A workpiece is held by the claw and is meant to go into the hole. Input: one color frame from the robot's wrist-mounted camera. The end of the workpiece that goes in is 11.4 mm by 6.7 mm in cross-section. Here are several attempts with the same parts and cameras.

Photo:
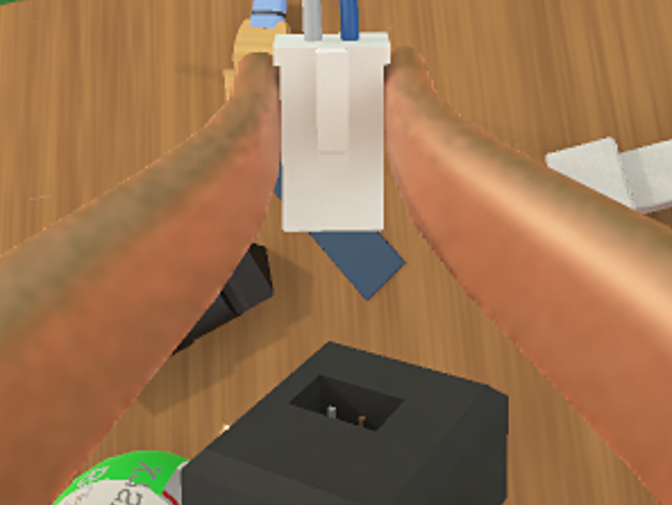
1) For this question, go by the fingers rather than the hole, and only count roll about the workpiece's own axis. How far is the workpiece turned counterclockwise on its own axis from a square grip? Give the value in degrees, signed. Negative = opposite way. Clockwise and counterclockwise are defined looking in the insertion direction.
0
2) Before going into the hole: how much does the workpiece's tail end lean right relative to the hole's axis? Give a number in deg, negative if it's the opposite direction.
1
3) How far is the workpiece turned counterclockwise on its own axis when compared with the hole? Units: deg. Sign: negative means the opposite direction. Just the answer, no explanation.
32
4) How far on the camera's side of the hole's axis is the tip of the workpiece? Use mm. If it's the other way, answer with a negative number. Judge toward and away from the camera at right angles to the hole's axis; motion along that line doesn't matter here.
-2

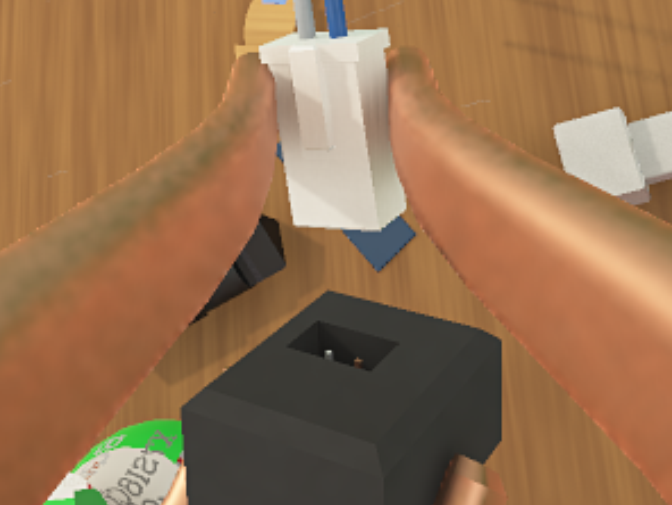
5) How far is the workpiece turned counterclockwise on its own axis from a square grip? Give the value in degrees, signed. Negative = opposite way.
-31
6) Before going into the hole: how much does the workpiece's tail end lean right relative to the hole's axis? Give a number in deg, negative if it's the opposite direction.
-6
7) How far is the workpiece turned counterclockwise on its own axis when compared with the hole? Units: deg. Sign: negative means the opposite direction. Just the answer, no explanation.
1
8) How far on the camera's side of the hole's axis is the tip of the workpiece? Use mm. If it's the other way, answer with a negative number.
2

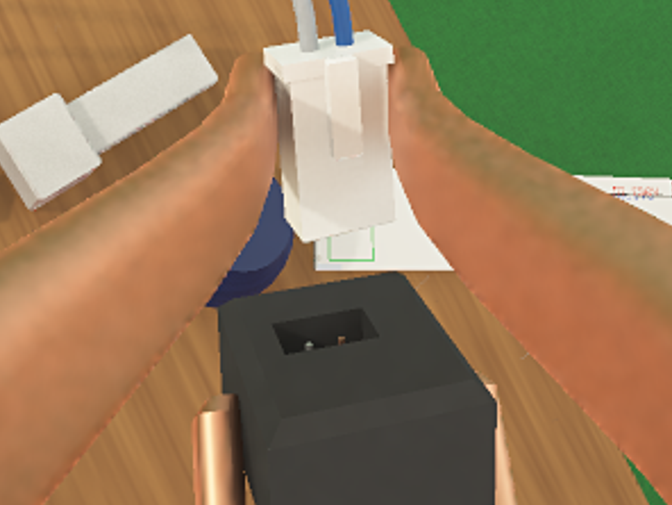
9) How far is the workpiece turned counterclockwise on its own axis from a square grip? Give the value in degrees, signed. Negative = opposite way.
19
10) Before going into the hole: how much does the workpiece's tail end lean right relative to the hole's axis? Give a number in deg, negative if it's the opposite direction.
-3
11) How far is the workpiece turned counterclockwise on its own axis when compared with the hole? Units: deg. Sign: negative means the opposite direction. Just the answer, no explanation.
4
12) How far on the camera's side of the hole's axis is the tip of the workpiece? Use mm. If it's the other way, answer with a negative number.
2

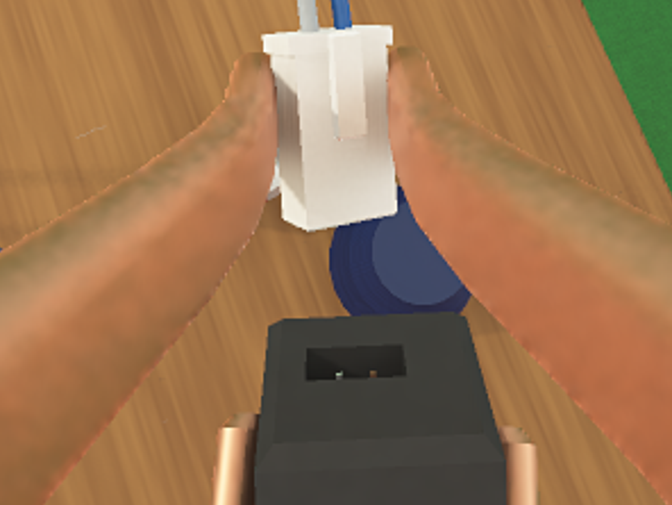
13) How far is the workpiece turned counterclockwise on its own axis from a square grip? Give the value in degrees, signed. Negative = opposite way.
26
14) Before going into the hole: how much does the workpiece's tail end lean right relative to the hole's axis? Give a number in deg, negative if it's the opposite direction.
-2
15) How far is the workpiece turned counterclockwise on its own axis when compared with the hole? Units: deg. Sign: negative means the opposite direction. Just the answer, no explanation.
26
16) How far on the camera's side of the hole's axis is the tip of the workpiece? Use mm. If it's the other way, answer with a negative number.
2

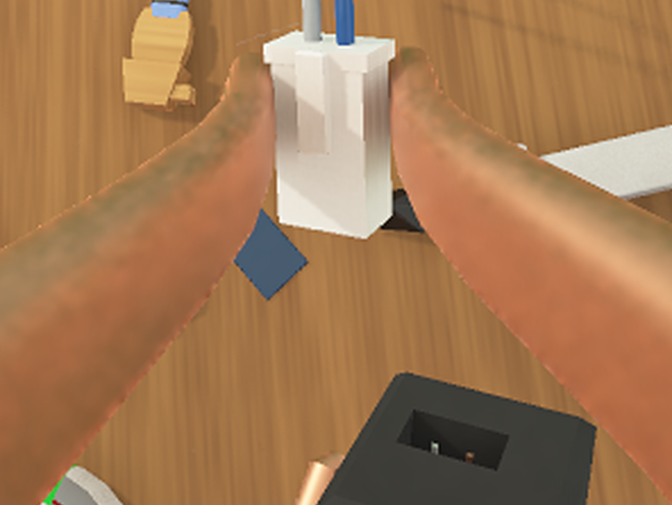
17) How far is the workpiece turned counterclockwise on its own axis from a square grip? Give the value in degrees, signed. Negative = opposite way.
-29
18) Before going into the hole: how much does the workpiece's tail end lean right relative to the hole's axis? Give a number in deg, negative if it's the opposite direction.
-6
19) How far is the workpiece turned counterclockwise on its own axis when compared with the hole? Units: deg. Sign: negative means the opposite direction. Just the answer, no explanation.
-7
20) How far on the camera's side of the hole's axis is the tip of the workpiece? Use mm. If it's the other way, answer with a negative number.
-4

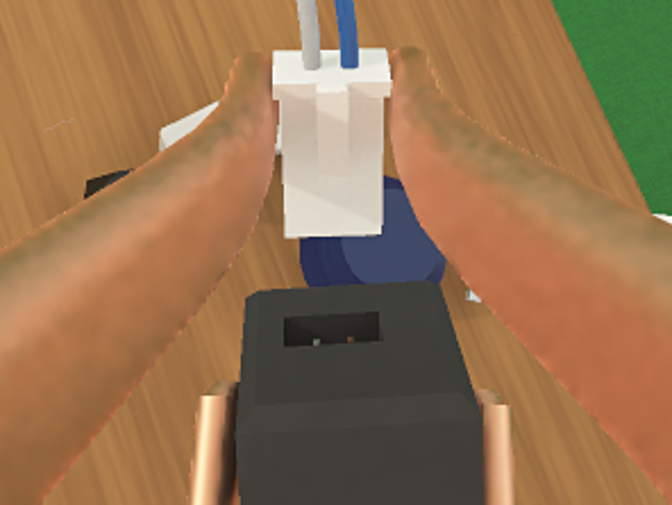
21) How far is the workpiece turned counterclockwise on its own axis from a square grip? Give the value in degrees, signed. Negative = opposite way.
1
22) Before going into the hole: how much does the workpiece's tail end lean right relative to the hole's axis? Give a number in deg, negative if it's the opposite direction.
1
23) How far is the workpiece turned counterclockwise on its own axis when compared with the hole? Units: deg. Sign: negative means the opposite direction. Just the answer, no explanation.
-1
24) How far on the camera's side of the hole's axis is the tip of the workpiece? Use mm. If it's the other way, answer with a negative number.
-2

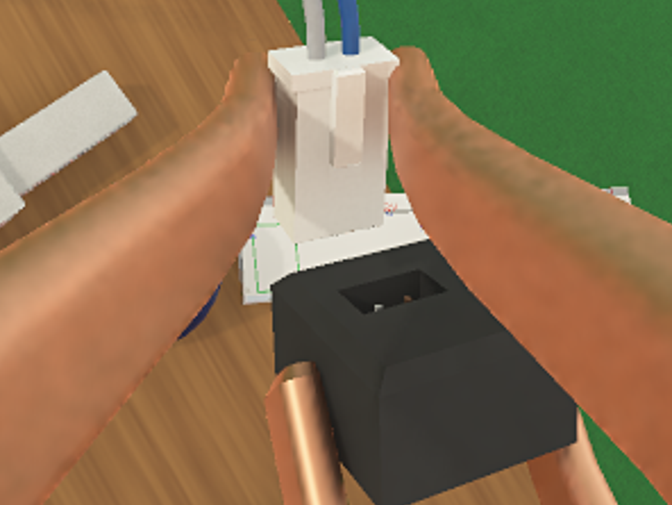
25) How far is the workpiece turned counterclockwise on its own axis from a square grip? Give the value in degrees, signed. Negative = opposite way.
23
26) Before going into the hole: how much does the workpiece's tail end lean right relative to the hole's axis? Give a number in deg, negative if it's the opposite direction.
4
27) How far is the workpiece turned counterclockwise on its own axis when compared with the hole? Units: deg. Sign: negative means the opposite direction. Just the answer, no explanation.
-2
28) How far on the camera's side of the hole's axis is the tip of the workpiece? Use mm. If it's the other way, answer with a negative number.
4

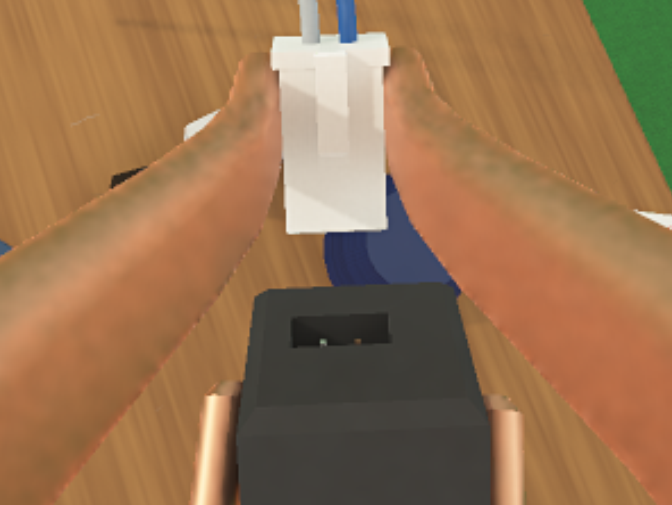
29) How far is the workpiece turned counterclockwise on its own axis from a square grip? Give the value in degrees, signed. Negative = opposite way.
0
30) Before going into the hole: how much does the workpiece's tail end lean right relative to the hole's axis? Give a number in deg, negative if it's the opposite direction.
0
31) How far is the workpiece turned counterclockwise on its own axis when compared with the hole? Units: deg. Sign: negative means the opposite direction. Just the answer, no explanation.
0
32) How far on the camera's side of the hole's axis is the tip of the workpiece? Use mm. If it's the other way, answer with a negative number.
0
